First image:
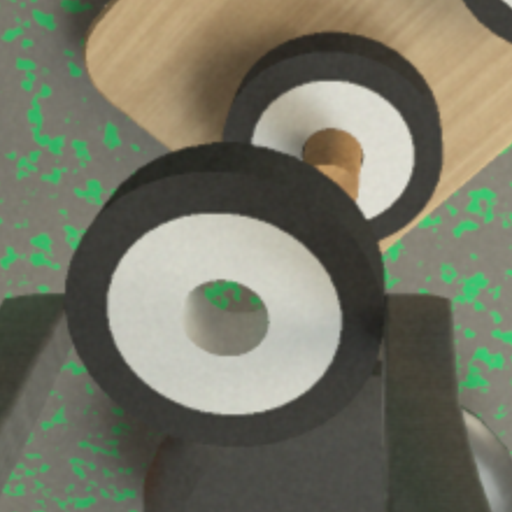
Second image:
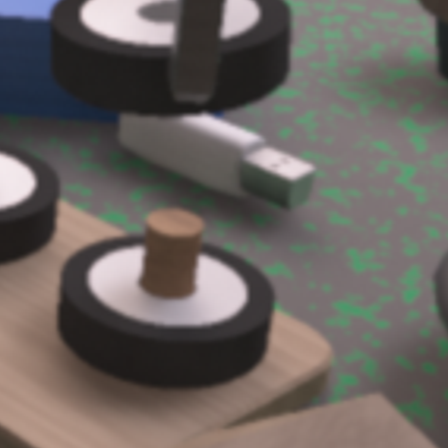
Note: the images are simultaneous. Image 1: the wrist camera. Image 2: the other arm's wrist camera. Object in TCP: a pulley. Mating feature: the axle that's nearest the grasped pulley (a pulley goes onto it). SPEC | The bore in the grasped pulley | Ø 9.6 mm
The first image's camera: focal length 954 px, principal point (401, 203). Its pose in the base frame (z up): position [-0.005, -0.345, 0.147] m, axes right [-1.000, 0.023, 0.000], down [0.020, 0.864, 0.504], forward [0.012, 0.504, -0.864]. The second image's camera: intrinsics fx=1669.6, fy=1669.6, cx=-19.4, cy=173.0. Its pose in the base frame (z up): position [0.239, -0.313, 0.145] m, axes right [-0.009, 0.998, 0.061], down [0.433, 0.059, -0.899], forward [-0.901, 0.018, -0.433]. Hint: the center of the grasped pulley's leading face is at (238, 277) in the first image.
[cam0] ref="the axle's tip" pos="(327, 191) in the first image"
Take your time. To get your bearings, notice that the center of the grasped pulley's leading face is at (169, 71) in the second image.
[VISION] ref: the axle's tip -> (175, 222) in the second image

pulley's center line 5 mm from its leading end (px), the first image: (231, 299)
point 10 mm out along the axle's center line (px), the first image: (323, 228)
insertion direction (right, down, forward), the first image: [0.00, -0.50, 0.86]
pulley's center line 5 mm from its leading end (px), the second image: (169, 39)
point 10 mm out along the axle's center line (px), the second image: (182, 164)
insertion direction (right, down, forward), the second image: [-0.06, 0.90, 0.43]
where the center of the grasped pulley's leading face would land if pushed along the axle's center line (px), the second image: (148, 245)
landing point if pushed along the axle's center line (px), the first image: (267, 163)
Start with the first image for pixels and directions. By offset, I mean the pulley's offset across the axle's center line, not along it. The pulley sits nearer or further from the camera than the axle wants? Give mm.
Nearer, 3 mm.
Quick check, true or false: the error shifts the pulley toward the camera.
True
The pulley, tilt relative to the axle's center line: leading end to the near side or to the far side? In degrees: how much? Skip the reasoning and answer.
6 degrees to the far side
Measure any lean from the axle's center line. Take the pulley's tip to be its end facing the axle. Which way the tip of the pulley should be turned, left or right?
It should be turned to the left.
